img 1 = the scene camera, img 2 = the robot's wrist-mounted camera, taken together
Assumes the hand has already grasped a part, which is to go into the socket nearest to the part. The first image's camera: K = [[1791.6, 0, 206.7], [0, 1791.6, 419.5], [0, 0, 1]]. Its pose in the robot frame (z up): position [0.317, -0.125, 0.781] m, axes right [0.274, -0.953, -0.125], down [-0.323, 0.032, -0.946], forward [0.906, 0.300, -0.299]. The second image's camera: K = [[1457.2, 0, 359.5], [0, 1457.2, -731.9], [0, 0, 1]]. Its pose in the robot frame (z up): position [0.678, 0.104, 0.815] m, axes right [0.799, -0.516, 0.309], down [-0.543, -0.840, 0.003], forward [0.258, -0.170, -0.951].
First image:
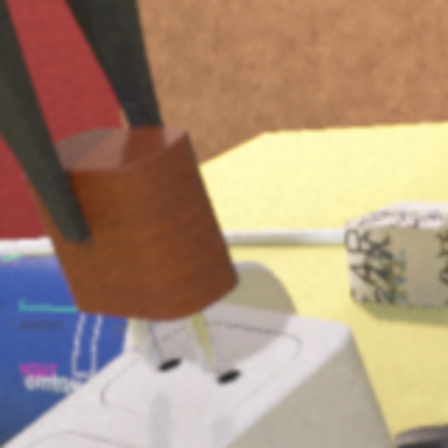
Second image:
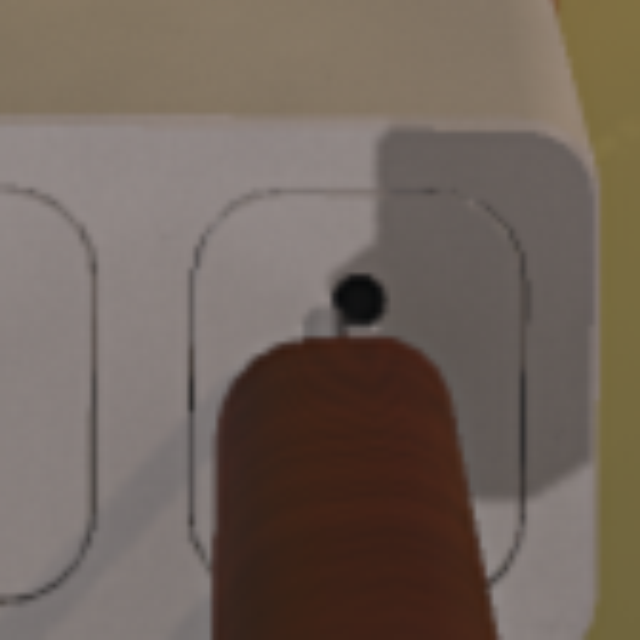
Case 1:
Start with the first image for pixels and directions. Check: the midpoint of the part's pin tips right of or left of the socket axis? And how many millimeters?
2.6 mm left

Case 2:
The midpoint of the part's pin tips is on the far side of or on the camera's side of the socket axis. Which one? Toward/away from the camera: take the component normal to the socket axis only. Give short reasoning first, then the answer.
The first image: tip at x=183, y=366, socket at x=199, y=371
The second image: tip at x=324, y=427, socket at x=357, y=398
Let g be the gap along the axis, d the offset away from the first image's camera, and s the offset to the right in the first image
s ≈ -2.6 mm
In the first image it looks 2.1 mm out along the axis: 0.9 g + 0.44 d = 2.1
In the second image it looks 2.2 mm out along the axis: 0.61 g - 0.66 d + 0.43 s = 2.2
Solving: g = 3.3 mm, d = -2.0 mm
Answer: camera's side

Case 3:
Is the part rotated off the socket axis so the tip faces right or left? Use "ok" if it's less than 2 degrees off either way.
left

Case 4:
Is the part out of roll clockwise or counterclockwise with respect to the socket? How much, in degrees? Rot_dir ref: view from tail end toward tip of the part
1 degree counterclockwise

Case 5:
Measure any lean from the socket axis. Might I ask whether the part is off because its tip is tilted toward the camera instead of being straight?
Yes

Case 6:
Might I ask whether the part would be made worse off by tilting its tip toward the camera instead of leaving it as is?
Yes
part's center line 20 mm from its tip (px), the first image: x=150, y=279
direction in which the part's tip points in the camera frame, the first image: [0.32, 0.86, 0.40]
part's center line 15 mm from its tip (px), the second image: x=334, y=560
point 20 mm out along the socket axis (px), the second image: x=357, y=583
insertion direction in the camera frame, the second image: [0.00, 0.00, 1.00]
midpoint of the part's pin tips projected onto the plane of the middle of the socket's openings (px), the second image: x=324, y=400
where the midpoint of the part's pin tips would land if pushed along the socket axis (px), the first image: x=189, y=379
